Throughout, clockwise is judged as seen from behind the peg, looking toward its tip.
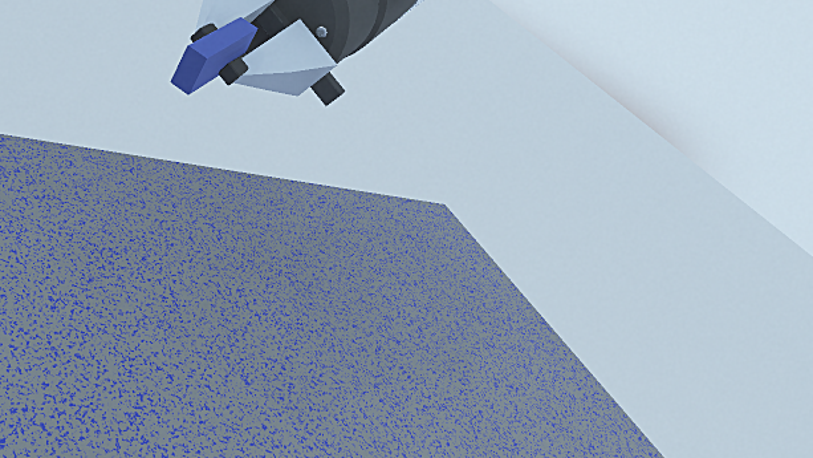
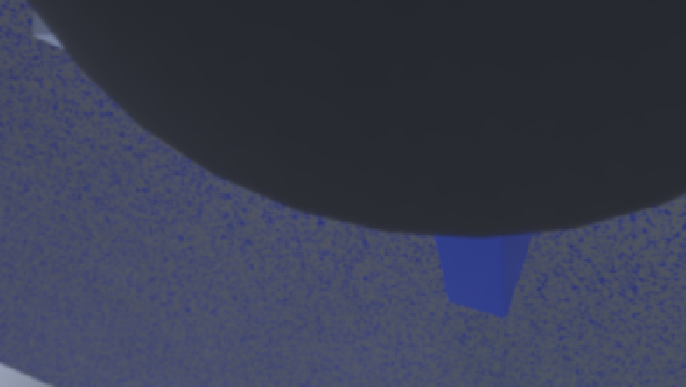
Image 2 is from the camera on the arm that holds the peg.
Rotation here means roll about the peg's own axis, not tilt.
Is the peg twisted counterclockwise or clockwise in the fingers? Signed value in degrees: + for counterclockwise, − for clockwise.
-18

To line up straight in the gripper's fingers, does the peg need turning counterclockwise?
Yes
